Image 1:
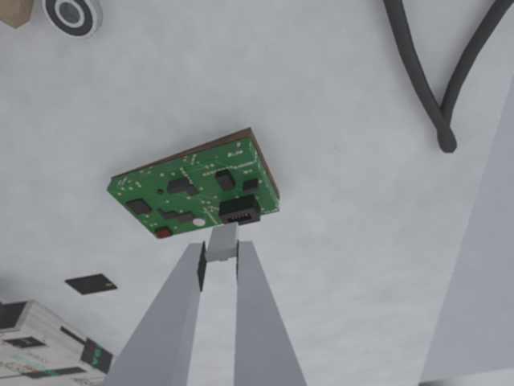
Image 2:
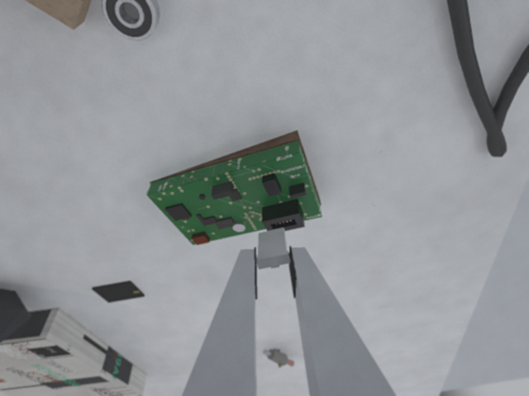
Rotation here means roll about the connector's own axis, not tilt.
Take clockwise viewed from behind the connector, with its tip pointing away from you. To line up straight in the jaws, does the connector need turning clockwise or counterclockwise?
Clockwise
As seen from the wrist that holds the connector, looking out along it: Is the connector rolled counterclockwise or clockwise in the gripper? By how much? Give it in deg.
Counterclockwise, 13 degrees
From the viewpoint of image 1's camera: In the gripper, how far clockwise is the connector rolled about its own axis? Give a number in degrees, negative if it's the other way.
-13
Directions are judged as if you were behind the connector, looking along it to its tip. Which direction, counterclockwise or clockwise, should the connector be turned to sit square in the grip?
Clockwise
